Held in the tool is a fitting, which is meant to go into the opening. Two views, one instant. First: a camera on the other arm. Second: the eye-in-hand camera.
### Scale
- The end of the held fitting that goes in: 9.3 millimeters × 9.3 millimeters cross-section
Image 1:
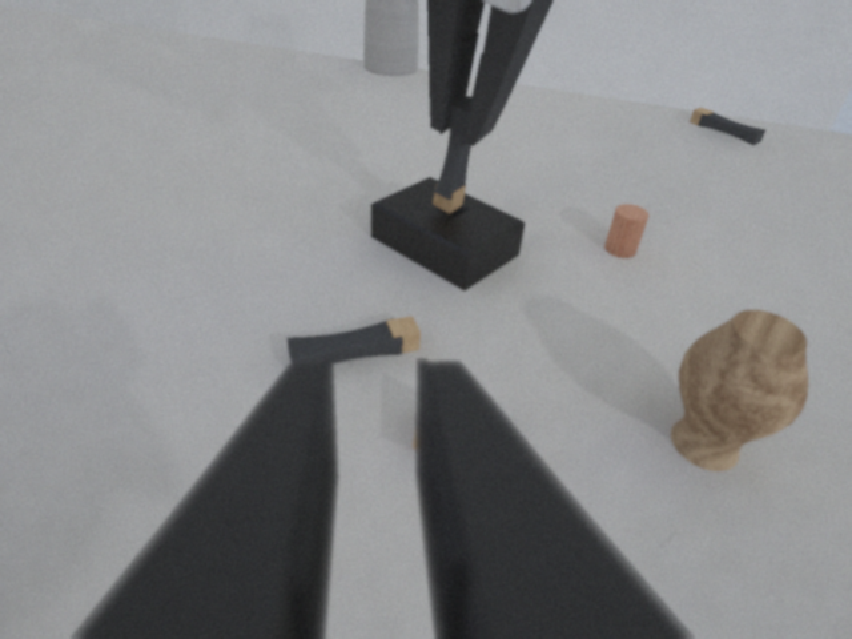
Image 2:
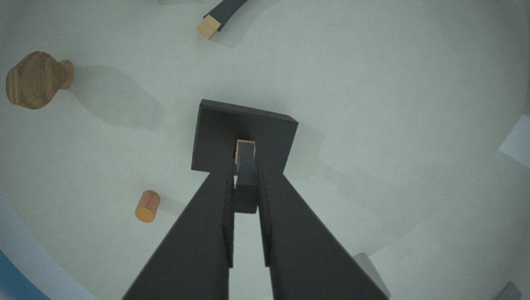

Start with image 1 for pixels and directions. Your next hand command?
Tilt the fitting's tail end 6 deg left and 4 deg to the far side, pivoting on its tip. Roll it 5 deg clockwise, as seen from its tail end. Shift the fitting 2.2 mm right and 2.7 mm to the far side. Then guide it straight in.

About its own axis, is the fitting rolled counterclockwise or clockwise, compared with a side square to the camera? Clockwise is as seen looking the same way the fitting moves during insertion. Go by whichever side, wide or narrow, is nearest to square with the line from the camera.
Clockwise

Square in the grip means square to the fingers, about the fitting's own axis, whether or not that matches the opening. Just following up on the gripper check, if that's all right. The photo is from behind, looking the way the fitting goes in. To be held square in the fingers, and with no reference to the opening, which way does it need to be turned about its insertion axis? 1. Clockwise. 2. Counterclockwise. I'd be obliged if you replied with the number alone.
2

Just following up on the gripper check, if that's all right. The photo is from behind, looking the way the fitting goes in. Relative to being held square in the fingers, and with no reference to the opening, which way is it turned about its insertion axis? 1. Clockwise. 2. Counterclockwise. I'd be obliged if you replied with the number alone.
1
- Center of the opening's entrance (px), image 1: (451, 208)
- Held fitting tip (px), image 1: (447, 205)
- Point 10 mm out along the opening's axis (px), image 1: (453, 188)
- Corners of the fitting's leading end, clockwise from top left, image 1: (433, 204), (445, 196), (460, 205), (449, 213)
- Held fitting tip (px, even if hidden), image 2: (245, 148)
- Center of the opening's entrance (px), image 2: (243, 151)
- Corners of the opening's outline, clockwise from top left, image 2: (235, 141), (254, 144), (250, 160), (232, 158)
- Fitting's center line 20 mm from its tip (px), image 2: (245, 164)
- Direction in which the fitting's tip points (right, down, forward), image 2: [-0.09, -0.37, 0.92]
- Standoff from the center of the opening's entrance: 3.2 mm
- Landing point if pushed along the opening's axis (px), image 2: (244, 145)
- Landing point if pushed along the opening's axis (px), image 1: (446, 211)

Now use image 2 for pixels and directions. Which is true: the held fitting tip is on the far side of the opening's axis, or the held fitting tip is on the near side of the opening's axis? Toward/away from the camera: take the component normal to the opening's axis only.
Near side

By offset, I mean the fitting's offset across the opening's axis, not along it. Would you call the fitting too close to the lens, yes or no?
Yes
